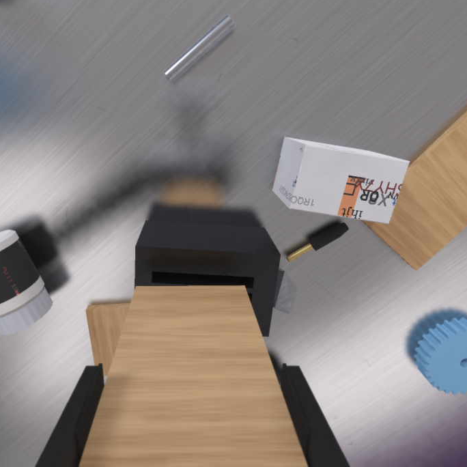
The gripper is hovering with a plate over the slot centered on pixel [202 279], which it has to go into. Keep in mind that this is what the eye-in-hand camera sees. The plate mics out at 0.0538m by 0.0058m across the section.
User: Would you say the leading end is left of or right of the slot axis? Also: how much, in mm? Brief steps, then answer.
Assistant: Leading end at [190, 291], slot at [202, 279]
Gap along the axis ≈ 13.4 mm
Pushed straight in, it lands at [190, 278]
Its miss has a component of 12.3 px left
Scale that way ≈ 1.87 px/mm
Offset = 12.3 / 1.87 = 6.6 mm
=> left, 6.6 mm

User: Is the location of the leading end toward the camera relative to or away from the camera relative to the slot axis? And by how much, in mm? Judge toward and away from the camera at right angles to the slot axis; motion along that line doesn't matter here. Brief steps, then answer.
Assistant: Leading end at [190, 291], slot at [202, 279]
Gap along the axis ≈ 13.4 mm
Pushed straight in, it lands at [190, 278]
Its miss has a component of 2.3 px toward the camera
Scale that way ≈ 1.68 px/mm
Offset = 2.3 / 1.68 = 1.4 mm
=> toward, 1.4 mm

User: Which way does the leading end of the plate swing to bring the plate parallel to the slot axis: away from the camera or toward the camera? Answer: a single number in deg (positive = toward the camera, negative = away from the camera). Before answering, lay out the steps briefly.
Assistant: Leading end at [190, 291]
50 mm back along its center line: [191, 357]
If it were straight, that would be at [190, 363]
The difference has a component of 5.6 px toward the camera
At about 2.34 px/mm, that's 5.6 / 2.34 = 2.4 mm
Its rear end leans asin(2.4 / 50) = 3° that way, so its leading end points away from the camera
=> +3

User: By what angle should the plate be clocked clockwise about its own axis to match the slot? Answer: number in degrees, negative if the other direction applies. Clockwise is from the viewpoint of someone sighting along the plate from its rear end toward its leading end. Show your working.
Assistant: Across its leading end, its midline runs from [136, 291] to [244, 290]
Matched to the slot, that would run from [136, 288] to [244, 293]
So it's rolled about 4° counterclockwise
=> +4
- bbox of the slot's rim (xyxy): [151, 271, 254, 288]
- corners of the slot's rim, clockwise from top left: [152, 271], [254, 277], [253, 288], [151, 282]
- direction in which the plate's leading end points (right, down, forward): [-0.01, -0.23, 0.97]
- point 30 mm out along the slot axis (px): [205, 312]
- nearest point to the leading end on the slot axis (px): [203, 293]
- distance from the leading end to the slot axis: 6.7 mm
